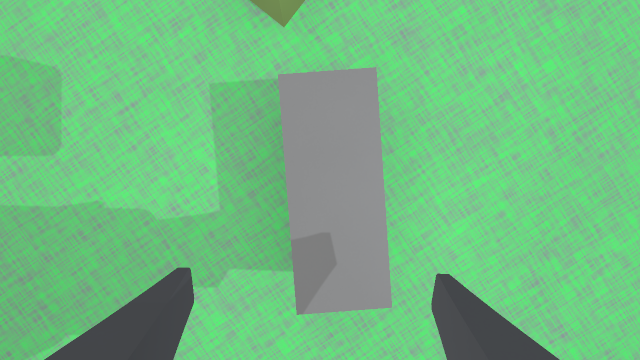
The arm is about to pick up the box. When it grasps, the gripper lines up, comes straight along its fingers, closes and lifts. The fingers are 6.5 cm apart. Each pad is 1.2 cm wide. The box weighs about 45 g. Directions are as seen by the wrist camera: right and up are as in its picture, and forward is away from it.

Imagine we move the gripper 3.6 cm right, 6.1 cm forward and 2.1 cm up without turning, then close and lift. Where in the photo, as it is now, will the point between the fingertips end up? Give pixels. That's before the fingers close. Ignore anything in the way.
(400, 199)

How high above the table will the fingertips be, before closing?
3.5 cm

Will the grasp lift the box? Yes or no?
No

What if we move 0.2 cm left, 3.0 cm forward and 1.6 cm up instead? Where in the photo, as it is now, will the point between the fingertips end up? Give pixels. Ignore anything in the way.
(308, 216)

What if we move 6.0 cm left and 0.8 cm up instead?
(89, 258)
